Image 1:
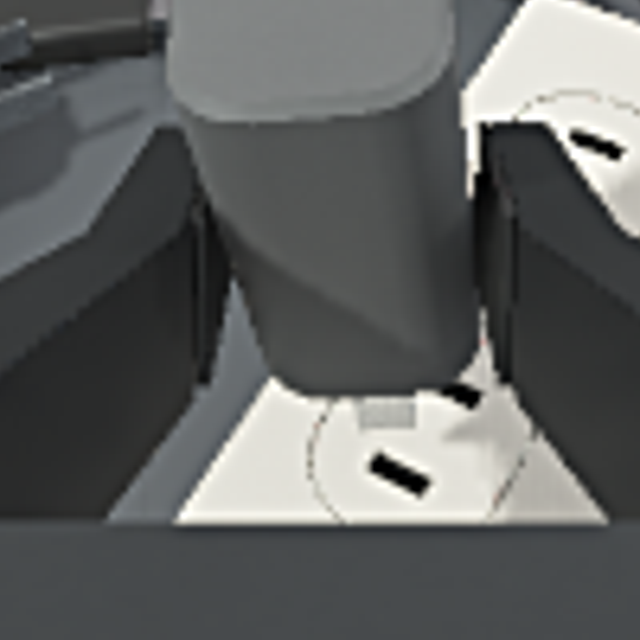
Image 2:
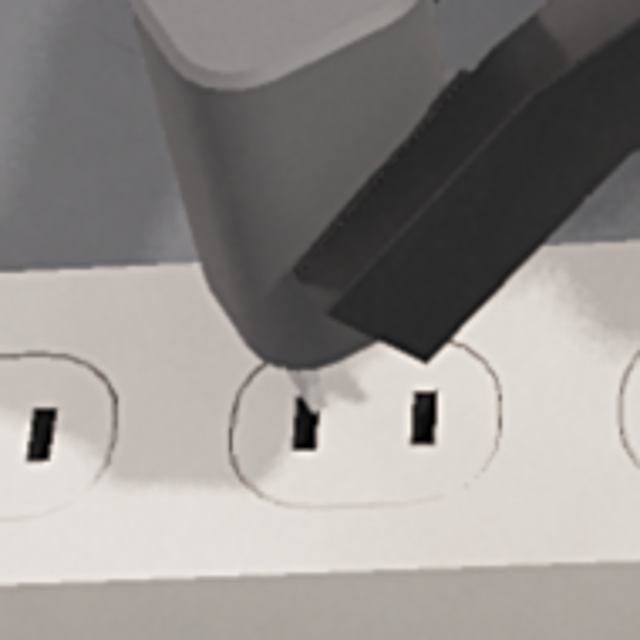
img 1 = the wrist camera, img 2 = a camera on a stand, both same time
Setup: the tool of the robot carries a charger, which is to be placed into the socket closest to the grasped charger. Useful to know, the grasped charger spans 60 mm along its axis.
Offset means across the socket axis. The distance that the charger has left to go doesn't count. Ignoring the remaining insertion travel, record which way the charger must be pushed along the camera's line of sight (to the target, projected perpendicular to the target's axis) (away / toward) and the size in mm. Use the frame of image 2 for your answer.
Away, 3.9 mm
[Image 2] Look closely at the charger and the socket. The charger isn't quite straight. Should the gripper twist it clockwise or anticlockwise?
clockwise
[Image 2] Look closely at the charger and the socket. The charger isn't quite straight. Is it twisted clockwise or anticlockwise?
anticlockwise
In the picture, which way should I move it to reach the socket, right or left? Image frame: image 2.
left
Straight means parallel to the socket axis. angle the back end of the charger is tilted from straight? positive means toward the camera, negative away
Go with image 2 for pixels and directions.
+4°
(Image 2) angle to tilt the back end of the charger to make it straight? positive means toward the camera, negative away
-4°
